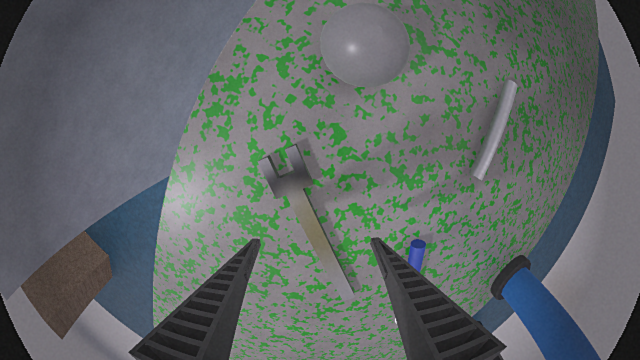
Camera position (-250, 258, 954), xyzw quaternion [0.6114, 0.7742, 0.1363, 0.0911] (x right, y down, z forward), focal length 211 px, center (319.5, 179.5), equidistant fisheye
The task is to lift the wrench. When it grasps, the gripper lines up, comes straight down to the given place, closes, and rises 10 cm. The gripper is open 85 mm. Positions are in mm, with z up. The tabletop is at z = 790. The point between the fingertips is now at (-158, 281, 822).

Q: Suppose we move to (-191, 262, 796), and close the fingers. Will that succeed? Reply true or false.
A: true

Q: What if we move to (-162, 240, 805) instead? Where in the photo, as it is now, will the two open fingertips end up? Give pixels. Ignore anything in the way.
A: (220, 214) and (320, 216)

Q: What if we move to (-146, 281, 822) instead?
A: (259, 253) and (365, 252)
